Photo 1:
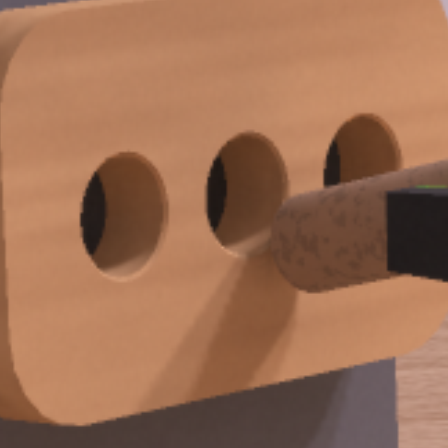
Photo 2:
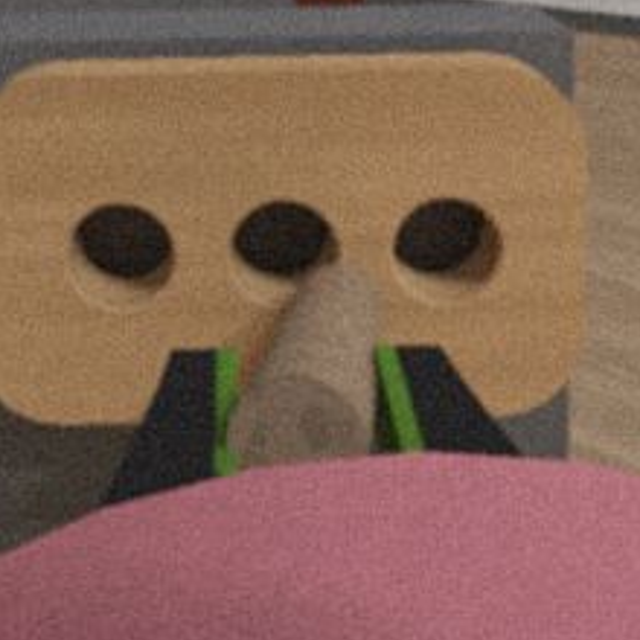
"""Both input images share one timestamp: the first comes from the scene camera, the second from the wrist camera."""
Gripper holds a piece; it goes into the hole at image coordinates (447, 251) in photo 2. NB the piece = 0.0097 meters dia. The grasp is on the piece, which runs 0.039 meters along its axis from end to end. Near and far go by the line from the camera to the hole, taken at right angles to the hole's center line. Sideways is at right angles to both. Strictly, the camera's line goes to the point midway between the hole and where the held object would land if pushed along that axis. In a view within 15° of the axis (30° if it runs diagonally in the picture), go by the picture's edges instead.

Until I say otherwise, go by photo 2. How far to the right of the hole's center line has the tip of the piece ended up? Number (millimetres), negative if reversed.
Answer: -12.9

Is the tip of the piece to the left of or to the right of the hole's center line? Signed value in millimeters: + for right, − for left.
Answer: -12.9

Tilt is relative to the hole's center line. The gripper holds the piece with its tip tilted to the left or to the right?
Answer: The tip is tilted to the right.

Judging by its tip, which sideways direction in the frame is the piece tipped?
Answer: Right

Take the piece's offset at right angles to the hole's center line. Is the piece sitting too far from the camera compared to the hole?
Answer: Yes

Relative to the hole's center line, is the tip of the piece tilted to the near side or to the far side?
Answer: Far side

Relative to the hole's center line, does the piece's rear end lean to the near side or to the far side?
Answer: Near side
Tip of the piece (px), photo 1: (310, 243)
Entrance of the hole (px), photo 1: (363, 174)
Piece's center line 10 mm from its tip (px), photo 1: (377, 228)
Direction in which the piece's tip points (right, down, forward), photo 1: [-0.50, 0.10, 0.86]
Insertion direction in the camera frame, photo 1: [-0.67, -0.08, 0.74]
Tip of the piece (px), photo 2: (338, 312)
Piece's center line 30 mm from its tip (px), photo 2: (309, 406)
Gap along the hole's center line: 2.9 mm
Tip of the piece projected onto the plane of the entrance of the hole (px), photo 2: (336, 300)
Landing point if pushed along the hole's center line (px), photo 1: (287, 241)
